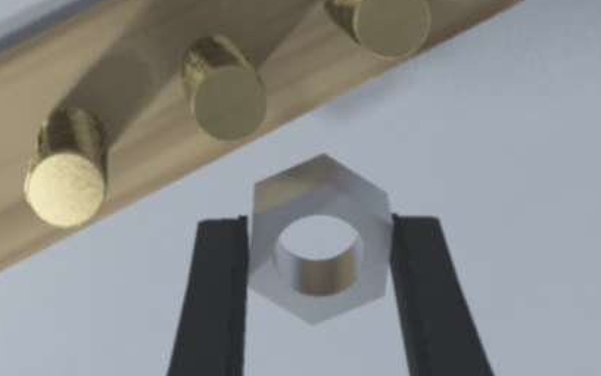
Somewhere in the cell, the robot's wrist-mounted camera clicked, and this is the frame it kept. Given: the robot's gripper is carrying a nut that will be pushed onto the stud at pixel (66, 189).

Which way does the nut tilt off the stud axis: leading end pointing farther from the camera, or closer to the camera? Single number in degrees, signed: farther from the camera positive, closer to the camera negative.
-7.4
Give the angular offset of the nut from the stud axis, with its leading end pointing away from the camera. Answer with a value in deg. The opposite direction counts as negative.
-7.4
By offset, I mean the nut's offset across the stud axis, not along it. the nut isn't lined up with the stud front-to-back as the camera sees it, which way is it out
back, away from the camera
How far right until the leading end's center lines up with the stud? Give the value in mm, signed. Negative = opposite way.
-34.9
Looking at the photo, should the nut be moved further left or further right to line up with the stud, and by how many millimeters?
Further left, 34.9 mm
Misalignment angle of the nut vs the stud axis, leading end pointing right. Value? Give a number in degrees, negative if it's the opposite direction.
9.2
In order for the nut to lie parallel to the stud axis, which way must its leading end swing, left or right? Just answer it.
left
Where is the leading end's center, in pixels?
(317, 221)
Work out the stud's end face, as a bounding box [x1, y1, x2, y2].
[26, 152, 105, 227]
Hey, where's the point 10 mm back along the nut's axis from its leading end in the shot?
(319, 255)
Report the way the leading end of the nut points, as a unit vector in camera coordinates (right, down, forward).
[0.01, -0.33, 0.94]
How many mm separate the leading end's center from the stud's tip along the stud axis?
5.7 mm
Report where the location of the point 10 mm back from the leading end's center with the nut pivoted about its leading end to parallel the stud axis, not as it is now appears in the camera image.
(329, 245)
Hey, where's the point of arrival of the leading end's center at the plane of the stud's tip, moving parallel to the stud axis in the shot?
(310, 209)
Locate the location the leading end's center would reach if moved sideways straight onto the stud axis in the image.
(64, 202)
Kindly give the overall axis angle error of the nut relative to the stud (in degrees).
11.8°
